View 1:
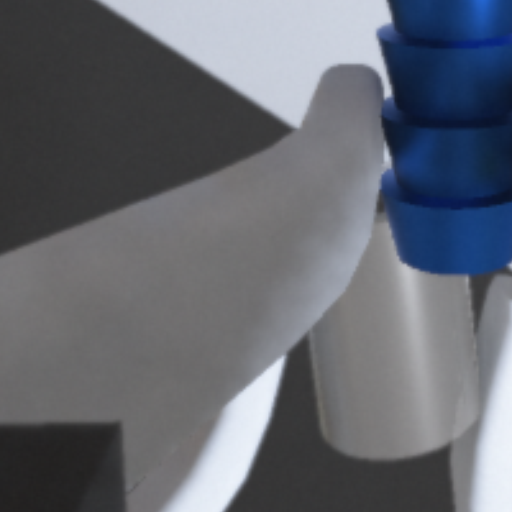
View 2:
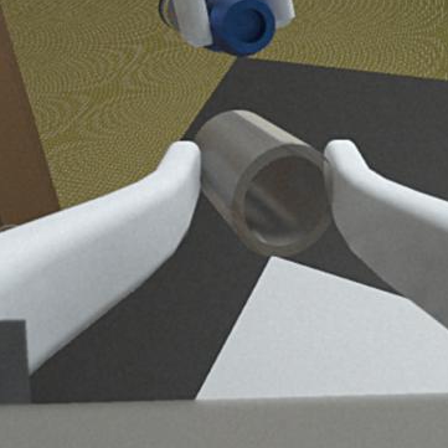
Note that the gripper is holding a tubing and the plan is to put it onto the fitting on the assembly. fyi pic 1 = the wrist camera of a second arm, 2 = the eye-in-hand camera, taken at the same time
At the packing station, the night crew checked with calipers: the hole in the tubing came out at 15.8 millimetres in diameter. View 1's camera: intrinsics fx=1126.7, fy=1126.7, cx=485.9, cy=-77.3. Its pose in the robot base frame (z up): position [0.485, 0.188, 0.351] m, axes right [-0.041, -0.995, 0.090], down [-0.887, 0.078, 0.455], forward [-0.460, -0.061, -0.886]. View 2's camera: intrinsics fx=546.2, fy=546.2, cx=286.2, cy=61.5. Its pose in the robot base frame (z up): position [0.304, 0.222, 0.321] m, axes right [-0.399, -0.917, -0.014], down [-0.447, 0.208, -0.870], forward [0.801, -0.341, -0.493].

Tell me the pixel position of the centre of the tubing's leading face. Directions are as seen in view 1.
x=374, y=189
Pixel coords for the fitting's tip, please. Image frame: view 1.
x=458, y=249
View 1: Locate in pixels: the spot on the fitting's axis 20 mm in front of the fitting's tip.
x=460, y=443
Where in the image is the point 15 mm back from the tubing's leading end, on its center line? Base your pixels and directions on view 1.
x=388, y=306
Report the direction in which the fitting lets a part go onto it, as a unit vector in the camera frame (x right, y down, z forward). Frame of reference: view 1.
[0.00, -0.99, -0.11]
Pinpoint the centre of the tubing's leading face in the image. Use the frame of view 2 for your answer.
x=233, y=154
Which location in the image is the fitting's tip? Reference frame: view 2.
x=249, y=26
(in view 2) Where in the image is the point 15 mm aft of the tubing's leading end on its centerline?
x=258, y=176
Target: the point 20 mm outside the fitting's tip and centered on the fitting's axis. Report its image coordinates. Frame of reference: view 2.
x=275, y=33
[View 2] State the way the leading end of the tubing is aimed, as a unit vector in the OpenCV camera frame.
[-0.40, -0.12, 0.91]
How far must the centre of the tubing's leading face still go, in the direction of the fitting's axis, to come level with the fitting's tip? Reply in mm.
3.3 mm
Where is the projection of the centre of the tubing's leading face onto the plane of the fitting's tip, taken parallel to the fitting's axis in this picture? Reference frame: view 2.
x=230, y=150
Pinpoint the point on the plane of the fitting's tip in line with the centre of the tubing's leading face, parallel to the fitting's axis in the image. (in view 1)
x=373, y=162
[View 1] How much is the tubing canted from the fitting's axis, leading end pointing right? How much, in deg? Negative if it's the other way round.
-6.0
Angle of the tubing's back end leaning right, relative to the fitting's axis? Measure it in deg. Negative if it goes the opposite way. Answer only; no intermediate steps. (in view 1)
+6.0
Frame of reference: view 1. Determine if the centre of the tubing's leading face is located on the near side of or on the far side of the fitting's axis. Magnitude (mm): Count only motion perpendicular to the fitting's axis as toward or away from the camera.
26.7 mm to the far side
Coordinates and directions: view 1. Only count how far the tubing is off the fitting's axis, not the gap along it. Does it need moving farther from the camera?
No.
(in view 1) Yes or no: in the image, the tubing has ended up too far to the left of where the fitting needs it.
Yes
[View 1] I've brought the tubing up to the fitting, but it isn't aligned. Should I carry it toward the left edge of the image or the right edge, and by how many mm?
The right edge, 9.0 mm
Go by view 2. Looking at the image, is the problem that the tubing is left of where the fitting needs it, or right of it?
It's left of it.
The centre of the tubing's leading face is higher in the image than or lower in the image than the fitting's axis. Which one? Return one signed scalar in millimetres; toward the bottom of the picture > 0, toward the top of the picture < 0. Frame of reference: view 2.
+27.8
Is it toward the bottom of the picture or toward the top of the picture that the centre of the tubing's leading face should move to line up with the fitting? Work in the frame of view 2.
Up
